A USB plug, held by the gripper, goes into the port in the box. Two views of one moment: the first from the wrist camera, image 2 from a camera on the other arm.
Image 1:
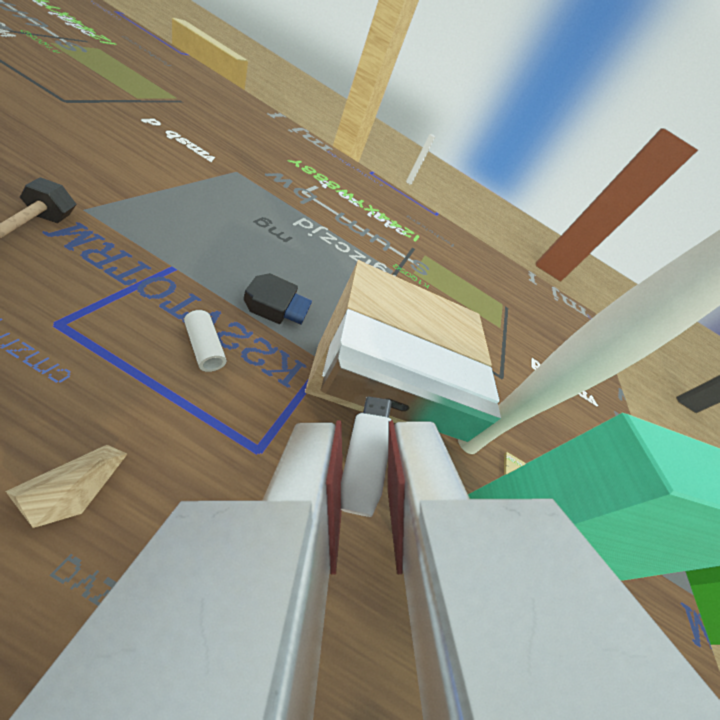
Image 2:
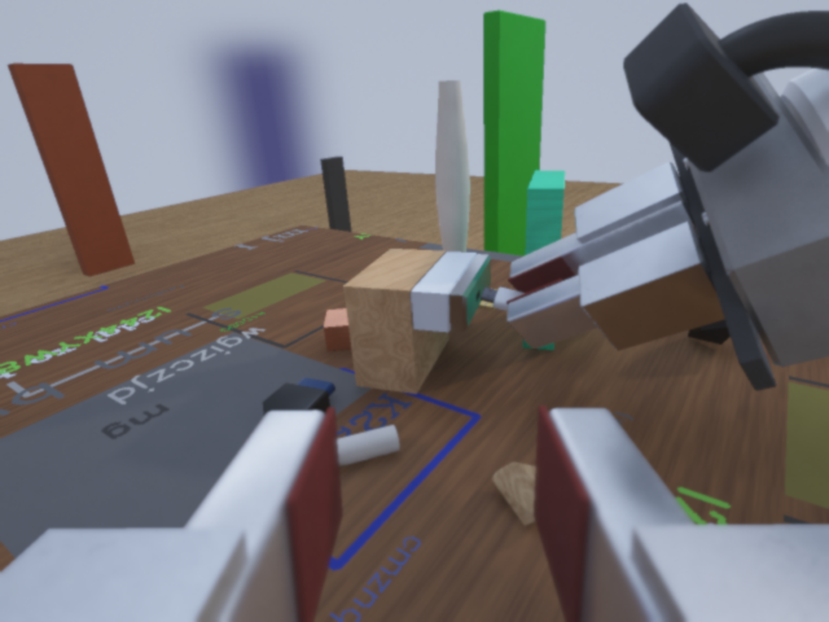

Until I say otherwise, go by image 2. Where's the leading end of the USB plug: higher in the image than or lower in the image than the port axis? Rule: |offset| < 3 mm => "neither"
neither
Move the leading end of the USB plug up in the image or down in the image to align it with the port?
Down
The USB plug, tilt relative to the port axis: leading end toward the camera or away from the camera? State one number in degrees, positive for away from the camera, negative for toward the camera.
-2
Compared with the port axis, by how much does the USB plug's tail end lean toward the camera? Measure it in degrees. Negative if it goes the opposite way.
-2
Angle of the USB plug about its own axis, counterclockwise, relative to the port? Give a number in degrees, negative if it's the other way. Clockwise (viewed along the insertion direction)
25
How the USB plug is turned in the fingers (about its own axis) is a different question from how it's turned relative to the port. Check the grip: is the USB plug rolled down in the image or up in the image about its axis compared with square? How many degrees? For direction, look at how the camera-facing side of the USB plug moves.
Down, 2°
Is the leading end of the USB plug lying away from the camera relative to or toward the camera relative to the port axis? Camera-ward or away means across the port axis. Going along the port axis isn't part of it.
Toward
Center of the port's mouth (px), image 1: [395, 405]
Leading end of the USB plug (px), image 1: [378, 399]
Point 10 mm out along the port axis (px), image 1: [394, 429]
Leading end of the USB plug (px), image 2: [482, 293]
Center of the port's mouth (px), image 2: [477, 295]
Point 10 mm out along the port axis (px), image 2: [497, 297]
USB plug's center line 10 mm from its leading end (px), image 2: [502, 298]
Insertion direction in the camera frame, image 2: [-0.95, -0.08, 0.29]
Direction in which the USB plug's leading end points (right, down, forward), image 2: [-0.94, -0.25, 0.24]
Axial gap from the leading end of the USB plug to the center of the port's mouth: 4.2 mm
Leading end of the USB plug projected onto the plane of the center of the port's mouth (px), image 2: [474, 293]
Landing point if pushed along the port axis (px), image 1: [379, 389]
